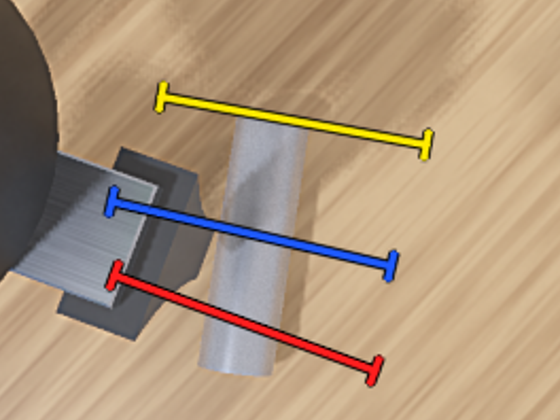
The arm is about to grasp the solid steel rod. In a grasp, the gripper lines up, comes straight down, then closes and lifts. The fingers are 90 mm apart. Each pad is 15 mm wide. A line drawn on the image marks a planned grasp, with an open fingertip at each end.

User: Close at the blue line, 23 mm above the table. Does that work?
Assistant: No
